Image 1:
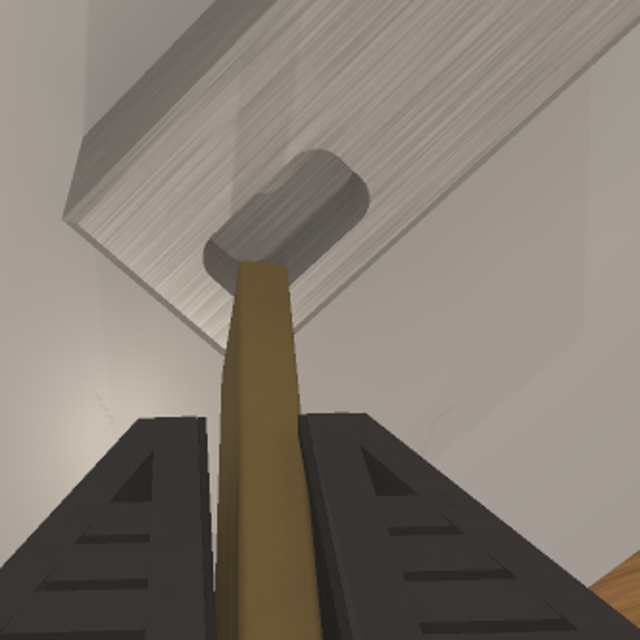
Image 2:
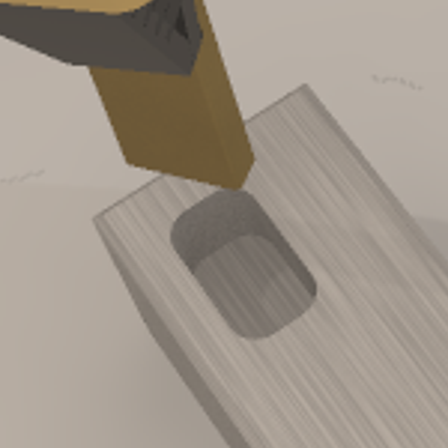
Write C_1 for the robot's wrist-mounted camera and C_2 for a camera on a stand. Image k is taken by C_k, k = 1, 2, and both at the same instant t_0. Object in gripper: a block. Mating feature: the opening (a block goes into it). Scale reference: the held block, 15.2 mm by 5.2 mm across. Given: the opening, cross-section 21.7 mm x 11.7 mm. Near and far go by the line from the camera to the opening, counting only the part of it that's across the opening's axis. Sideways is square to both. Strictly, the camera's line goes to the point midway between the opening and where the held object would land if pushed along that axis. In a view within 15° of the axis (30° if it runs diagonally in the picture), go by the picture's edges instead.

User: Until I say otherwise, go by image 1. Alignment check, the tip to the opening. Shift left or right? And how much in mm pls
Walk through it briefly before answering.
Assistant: Tip at (253, 322), opening at (285, 228)
Gap along the axis ≈ 15.4 mm
Pushed straight in, it lands at (245, 263)
Its miss has a component of 45.7 px left
Scale that way ≈ 8.2 px/mm
Offset = 45.7 / 8.2 = 5.6 mm
So: right, 5.6 mm
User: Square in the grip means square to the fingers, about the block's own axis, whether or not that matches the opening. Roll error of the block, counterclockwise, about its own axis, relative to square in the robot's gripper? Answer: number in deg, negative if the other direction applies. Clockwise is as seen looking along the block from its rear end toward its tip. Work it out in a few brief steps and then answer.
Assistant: Across its tip, its midline runs from (237, 319) to (270, 324)
Square in the fingers, that would run from (237, 322) to (270, 322)
So it's rolled about 8° clockwise
So: -8
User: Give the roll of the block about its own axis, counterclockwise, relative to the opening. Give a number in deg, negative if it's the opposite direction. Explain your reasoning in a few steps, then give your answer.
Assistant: Across its tip, its midline runs from (237, 319) to (270, 324)
Matched to the opening, that would run from (242, 311) to (265, 332)
So it's rolled about 37° counterclockwise
So: 37
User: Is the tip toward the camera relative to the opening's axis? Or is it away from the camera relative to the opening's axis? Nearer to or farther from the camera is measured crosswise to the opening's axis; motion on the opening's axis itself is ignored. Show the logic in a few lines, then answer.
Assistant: Image 1: tip at (253, 322), opening at (285, 228)
Image 2: tip at (191, 163), opening at (242, 262)
Let g be the gap along the axis, d the offset away from image 1's camera, and s the offset to the right in image 1
s ≈ -5.6 mm
In image 1 it looks 9.1 mm out along the axis: 0.4 g + 0.92 d + 0.05 s = 9.1
In image 2 it looks -1.0 mm across the axis (right is positive): -0.92 d - 0.4 s = -1.0
Solving: g = 15.3 mm, d = 3.5 mm
So: away
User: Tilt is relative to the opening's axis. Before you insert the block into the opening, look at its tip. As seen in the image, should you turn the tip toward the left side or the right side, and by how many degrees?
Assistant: The left side, 3 degrees
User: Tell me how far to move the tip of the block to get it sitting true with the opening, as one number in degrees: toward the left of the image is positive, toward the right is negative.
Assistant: 3°
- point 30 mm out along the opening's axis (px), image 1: (314, 349)
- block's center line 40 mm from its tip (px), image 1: (259, 570)
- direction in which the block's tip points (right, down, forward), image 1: [0.04, -0.35, 0.93]
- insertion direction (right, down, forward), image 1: [-0.01, -0.35, 0.94]
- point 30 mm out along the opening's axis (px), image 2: (192, 141)
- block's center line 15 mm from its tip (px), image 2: (166, 93)
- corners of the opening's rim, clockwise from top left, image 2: (158, 227), (238, 176), (329, 297), (247, 351)
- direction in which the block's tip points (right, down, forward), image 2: [0.02, 0.63, 0.77]
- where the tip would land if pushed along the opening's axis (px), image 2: (217, 224)
